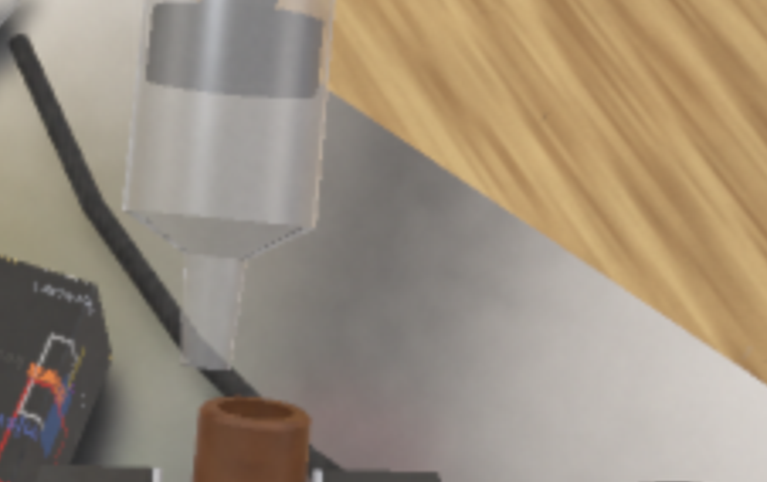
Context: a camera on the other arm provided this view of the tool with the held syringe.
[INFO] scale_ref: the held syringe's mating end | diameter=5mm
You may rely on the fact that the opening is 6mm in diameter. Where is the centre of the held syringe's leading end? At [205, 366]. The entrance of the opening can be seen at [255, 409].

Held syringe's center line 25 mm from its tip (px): [234, 57]
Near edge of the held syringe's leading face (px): [204, 368]
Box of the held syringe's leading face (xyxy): [180, 363, 230, 369]
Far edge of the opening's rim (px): [255, 400]
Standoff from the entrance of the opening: 0.2 cm
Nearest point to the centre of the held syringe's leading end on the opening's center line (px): [257, 384]
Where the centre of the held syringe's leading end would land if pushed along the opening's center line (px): [203, 391]
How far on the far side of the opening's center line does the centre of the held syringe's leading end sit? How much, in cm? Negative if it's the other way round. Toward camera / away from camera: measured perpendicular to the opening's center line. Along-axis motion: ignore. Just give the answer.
+0.4
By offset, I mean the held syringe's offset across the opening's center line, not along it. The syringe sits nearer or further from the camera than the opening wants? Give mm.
Further, 4 mm.
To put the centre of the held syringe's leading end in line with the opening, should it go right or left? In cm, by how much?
Right, 0.4 cm
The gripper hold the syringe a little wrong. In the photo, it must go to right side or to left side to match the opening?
Right side
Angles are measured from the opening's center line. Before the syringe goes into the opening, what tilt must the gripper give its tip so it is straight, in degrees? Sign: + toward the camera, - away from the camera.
-8°
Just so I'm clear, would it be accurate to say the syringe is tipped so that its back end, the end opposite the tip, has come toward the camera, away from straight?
No
